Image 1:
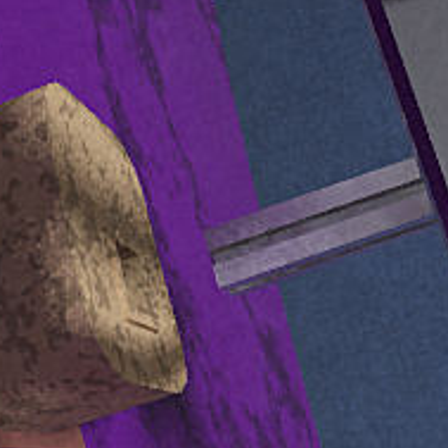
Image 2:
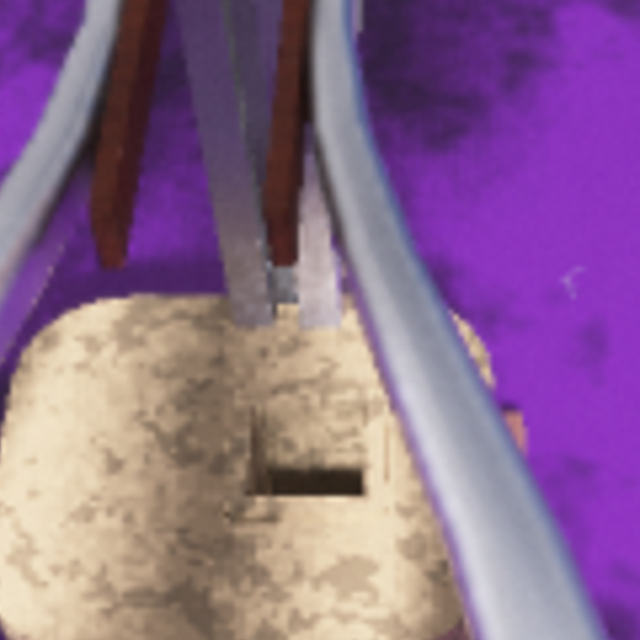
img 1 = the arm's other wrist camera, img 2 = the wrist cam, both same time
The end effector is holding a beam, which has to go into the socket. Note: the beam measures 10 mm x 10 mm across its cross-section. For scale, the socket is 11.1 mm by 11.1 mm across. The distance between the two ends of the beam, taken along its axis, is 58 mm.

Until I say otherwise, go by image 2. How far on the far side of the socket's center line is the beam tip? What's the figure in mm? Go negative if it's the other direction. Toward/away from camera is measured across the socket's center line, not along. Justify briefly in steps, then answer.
Image 2: leading end at [291, 287], socket at [307, 449]
Image 1: leading end at [218, 264], socket at [135, 280]
Let g be the gap along the axis, d the offset away from image 2's camera, and s the offset to the right in image 2
s ≈ 1.0 mm
In image 2 it looks 15.5 mm out along the axis: 0.6 g + 0.8 d = 15.5
In image 1 it looks 14.3 mm out along the axis: 0.96 g + 0.29 d - 0.03 s = 14.3
Solving: g = 11.7 mm, d = 10.6 mm
Answer: 10.6
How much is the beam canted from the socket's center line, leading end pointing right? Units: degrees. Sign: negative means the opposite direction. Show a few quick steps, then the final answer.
Leading end at [291, 287]
30 mm back along its center line: [256, 54]
If it were straight, that would be at [256, 54]
The difference has a component of 0.0 px left
At about 11.81 px/mm, that's 0.0 / 11.81 = 0.0 mm
Its rear end leans asin(0.0 / 30) = 0° that way
Answer: 0
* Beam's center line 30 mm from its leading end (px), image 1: [386, 206]
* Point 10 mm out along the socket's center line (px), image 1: [191, 260]
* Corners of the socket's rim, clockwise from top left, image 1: [114, 239], [139, 254], [155, 318], [131, 307]
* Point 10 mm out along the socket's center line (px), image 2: [296, 385]
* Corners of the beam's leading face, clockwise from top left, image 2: [243, 248], [346, 247], [342, 326], [235, 328]
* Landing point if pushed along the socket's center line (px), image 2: [304, 363]
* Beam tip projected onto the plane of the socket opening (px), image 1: [156, 286]
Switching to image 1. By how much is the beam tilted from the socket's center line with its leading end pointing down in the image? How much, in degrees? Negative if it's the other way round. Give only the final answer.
0
